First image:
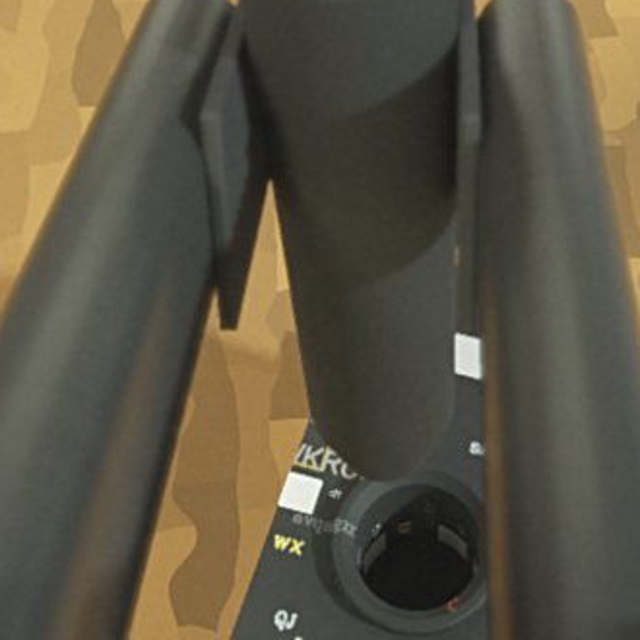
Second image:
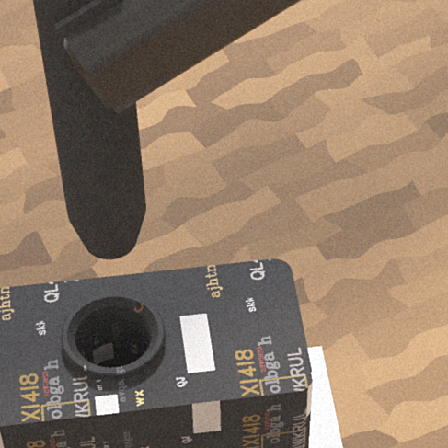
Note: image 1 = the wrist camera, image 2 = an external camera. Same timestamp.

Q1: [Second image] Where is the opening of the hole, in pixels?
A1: (112, 332)
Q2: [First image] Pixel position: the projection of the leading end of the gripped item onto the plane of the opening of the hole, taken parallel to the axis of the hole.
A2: (394, 548)
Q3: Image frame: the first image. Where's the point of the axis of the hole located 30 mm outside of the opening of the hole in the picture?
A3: (413, 462)
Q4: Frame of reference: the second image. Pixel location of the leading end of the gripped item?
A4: (110, 239)
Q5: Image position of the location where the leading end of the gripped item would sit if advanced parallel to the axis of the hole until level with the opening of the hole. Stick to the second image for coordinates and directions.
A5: (122, 340)
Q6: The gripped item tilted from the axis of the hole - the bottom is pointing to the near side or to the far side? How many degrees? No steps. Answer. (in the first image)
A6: near side, 0.6°
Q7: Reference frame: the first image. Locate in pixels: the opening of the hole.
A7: (417, 541)
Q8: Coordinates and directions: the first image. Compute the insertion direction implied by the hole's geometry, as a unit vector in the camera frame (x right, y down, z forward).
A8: [0.01, 0.65, 0.76]
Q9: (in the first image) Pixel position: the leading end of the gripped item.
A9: (385, 435)
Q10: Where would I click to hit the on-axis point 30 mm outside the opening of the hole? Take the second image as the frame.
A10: (104, 260)
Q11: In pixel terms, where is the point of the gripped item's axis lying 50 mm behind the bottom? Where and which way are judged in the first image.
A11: (368, 229)
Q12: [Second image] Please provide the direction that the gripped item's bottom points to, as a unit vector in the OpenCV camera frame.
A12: [-0.01, 0.61, 0.79]
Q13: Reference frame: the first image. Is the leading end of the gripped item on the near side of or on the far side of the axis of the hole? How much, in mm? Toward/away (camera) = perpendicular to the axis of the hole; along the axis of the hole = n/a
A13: near side, 1 mm
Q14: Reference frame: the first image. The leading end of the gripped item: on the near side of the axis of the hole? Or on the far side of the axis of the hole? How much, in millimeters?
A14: near side, 1 mm
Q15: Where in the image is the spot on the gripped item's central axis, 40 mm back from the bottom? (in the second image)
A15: (95, 123)
